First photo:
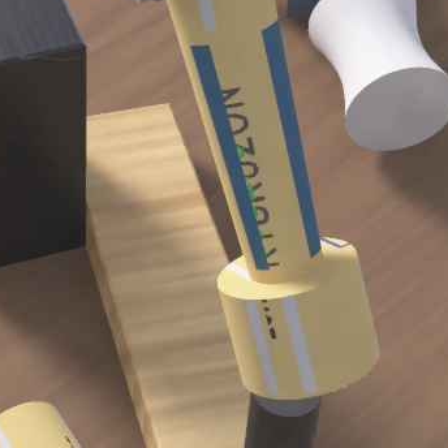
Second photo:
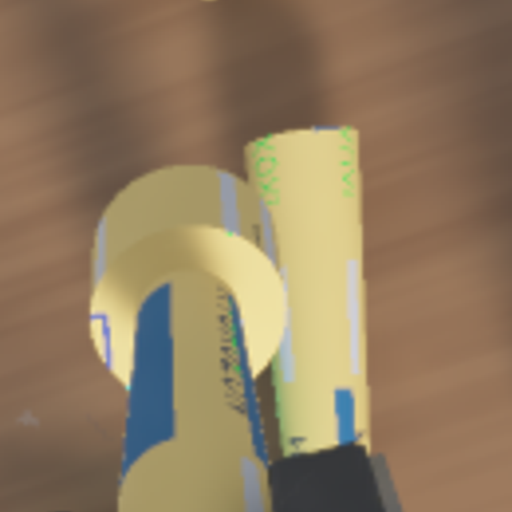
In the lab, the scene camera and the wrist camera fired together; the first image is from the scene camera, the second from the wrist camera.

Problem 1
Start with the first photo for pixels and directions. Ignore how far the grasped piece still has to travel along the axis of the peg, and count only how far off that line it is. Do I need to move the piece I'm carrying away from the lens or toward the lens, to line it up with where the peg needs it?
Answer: I need to move it away from the lens.

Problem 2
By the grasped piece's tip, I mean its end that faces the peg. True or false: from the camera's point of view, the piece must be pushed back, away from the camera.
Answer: True

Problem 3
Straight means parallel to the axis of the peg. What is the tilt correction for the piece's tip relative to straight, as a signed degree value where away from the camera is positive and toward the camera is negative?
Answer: +25.9°

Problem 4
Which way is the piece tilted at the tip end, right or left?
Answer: Right

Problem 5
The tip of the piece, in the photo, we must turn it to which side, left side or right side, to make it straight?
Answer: left

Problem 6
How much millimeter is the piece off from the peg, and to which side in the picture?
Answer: 2.7 mm to the right
